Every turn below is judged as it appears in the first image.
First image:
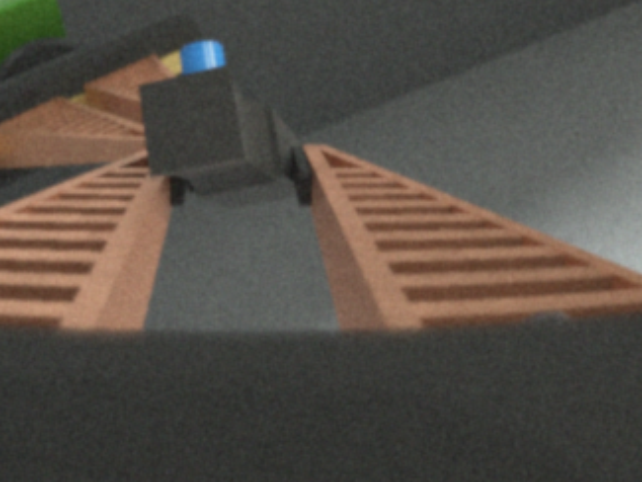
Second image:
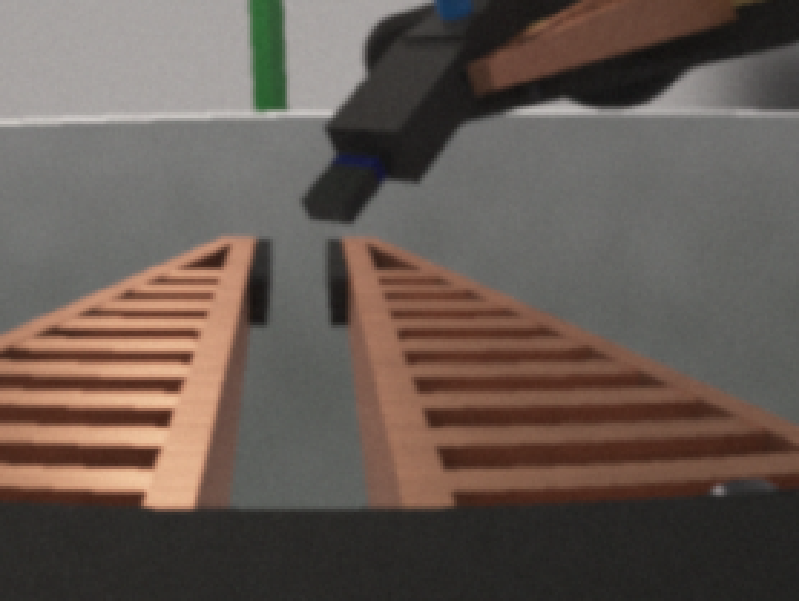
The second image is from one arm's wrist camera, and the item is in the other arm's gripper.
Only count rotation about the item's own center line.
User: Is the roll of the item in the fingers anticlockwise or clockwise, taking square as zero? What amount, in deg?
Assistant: Anticlockwise, 9°
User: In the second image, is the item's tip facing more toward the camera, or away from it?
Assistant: Toward
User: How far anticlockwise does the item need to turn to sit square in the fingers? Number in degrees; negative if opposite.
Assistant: -9
